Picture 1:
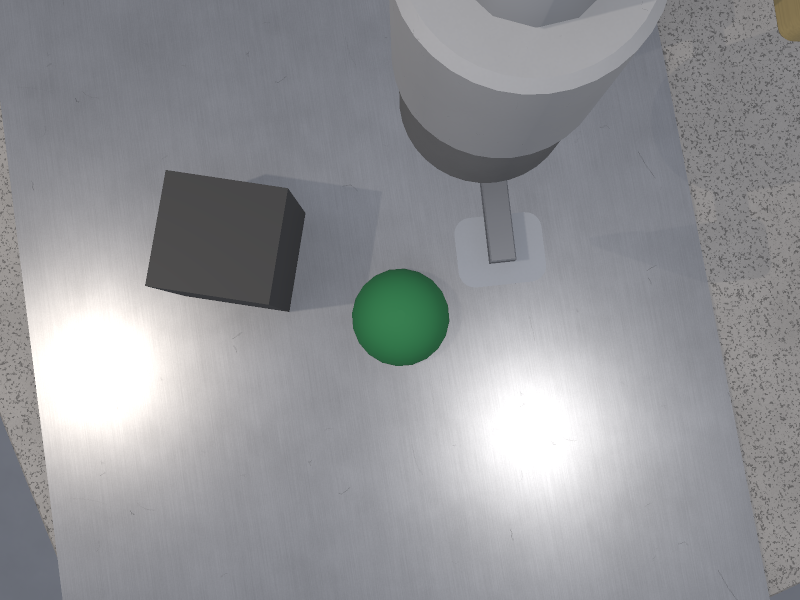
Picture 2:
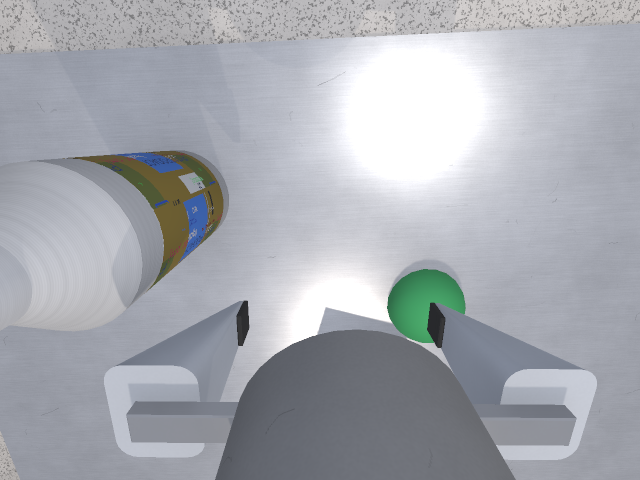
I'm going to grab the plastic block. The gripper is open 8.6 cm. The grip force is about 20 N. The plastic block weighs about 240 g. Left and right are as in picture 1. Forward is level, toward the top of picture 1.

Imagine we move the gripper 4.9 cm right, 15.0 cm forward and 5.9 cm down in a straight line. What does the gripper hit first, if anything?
The bottle
